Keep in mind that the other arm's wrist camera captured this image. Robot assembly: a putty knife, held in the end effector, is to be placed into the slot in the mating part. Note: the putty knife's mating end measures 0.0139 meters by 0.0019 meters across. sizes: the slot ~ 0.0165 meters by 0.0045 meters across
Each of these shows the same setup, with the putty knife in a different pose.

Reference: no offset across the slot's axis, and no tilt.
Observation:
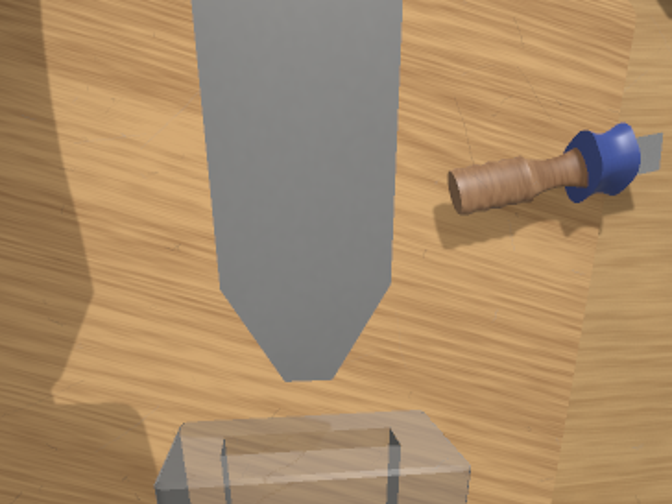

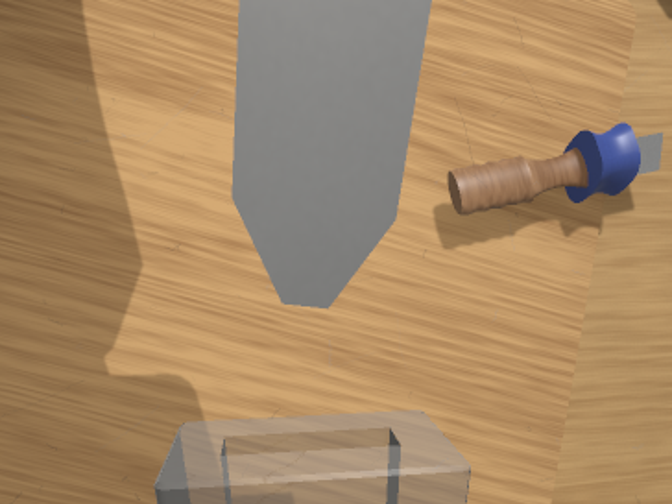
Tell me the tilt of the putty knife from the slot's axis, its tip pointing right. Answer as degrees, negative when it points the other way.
-8

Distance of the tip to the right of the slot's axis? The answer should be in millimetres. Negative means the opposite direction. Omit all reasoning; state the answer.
-0.1

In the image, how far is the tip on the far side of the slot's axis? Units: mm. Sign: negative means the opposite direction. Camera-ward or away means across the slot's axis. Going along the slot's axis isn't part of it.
+4.0

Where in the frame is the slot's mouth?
(310, 440)

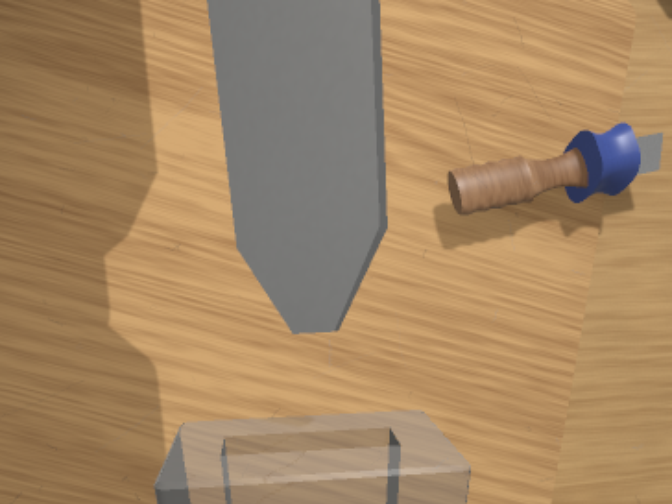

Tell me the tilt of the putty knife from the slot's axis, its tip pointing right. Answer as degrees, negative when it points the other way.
+3

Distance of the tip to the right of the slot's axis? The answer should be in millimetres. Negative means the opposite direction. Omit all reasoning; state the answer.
+0.7

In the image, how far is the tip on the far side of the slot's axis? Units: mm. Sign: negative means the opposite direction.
+2.9

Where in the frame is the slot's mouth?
(310, 440)

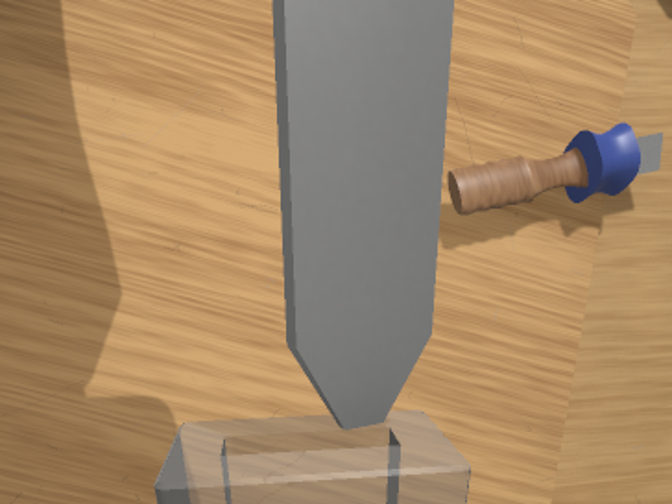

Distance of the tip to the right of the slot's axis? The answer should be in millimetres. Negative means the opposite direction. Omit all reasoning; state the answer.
+4.9

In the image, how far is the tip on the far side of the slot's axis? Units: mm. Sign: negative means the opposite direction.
+0.5

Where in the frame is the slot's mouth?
(310, 440)
